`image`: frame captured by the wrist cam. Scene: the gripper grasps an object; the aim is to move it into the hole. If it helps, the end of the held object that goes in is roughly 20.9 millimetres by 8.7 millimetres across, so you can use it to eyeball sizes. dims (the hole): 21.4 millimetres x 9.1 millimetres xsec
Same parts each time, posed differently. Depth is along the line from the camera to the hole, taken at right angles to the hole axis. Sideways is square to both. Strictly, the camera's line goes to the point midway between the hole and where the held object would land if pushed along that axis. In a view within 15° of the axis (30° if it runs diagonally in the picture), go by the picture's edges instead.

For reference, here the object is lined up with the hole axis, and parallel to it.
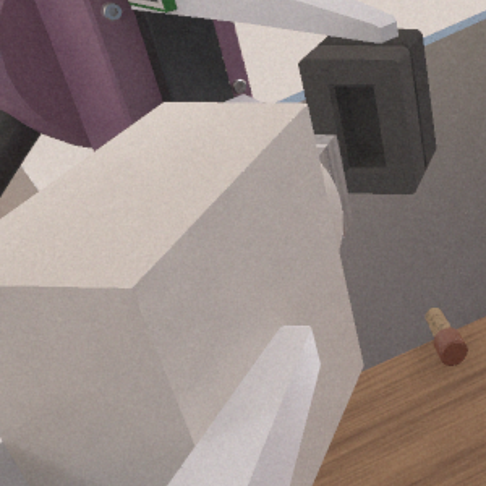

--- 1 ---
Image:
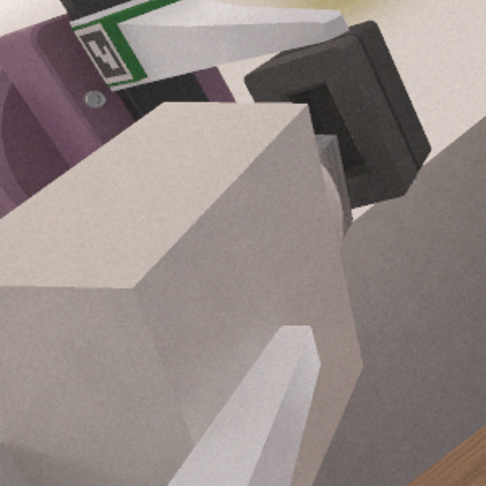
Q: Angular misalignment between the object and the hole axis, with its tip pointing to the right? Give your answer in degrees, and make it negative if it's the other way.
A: -3
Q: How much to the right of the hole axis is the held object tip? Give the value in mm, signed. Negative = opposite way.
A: 5.1
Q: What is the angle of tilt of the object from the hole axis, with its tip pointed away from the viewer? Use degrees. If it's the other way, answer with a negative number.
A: -2
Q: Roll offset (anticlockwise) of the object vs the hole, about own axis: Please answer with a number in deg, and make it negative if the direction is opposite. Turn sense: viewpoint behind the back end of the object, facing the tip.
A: -17

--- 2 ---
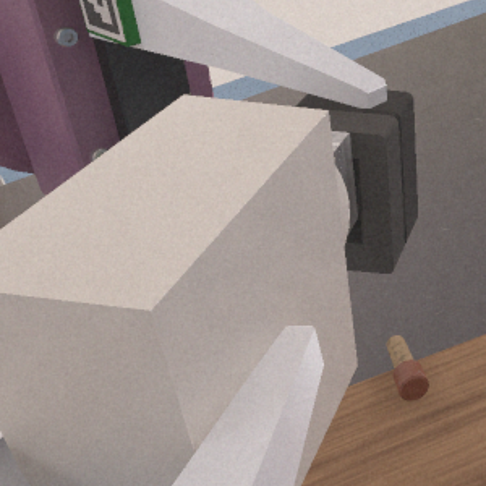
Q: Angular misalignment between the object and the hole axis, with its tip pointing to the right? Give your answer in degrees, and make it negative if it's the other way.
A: 1
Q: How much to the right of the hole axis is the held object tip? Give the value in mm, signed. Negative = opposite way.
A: -3.9
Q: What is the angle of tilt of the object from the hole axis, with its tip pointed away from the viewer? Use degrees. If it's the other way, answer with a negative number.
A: -2
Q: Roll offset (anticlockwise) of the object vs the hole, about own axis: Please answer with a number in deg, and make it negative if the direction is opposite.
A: 0

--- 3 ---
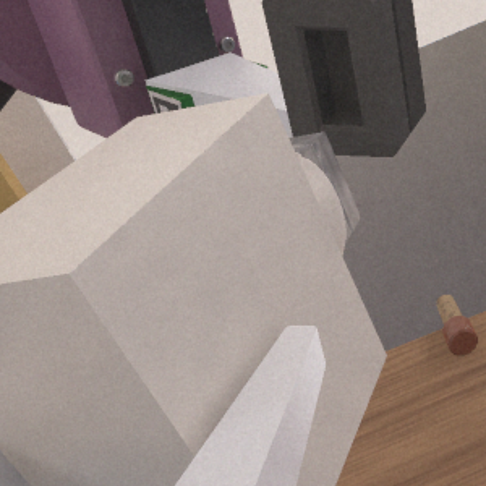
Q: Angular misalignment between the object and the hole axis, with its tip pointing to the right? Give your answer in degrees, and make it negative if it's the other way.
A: -2
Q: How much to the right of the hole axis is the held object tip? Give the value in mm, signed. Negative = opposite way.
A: 12.0
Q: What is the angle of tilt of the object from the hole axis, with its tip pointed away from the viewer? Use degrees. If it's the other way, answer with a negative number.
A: 2
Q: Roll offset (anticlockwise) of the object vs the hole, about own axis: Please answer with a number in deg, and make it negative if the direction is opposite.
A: 11

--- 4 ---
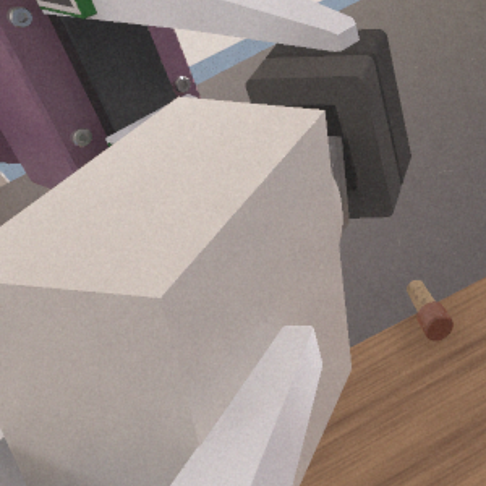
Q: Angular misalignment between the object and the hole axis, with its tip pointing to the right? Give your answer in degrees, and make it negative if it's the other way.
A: 6
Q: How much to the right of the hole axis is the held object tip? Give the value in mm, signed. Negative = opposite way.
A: 2.5
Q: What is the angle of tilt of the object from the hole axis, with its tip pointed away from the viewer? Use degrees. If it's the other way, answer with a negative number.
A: 3
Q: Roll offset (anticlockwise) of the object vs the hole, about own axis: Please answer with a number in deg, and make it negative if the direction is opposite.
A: -6

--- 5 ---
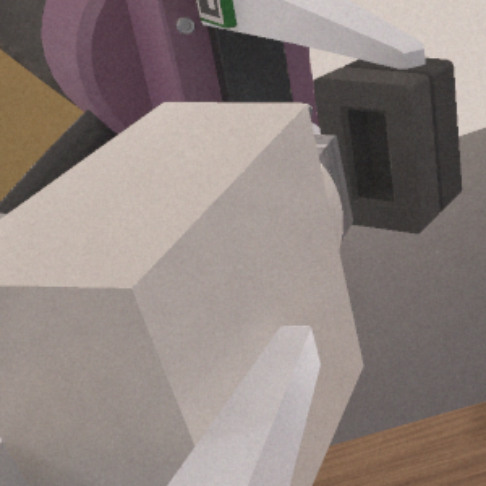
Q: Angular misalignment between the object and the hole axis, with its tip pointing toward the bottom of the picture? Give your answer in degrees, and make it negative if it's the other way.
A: -12
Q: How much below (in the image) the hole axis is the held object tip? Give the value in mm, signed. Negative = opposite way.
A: -1.8
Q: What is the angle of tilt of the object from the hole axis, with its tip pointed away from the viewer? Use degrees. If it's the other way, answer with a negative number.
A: 7
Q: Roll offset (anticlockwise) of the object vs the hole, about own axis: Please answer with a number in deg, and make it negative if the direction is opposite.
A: 0

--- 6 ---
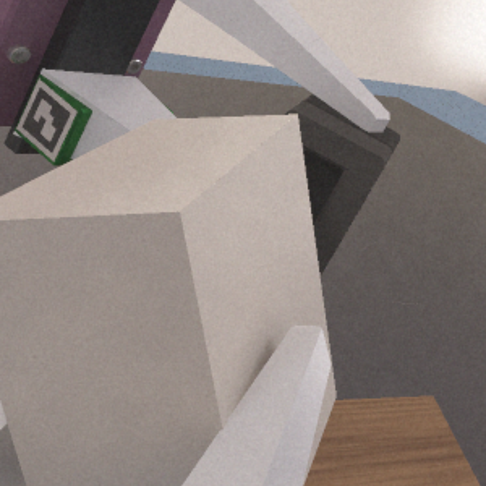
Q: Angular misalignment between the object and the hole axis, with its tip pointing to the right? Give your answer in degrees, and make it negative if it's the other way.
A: -1
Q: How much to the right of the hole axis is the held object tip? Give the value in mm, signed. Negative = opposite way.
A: -0.8
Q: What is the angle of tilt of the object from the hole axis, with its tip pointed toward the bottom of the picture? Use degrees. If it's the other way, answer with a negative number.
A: -1
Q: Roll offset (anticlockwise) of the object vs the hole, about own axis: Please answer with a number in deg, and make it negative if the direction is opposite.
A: 33

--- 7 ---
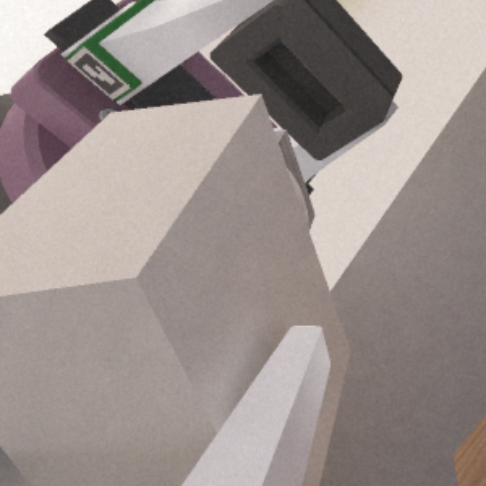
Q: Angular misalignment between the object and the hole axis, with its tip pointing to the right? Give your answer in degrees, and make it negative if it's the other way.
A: -2
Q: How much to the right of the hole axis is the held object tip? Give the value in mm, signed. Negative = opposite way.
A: 6.4
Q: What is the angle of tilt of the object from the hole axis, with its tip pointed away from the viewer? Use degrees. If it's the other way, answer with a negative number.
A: 7
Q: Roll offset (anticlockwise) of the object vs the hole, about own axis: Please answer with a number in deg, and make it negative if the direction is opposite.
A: -28
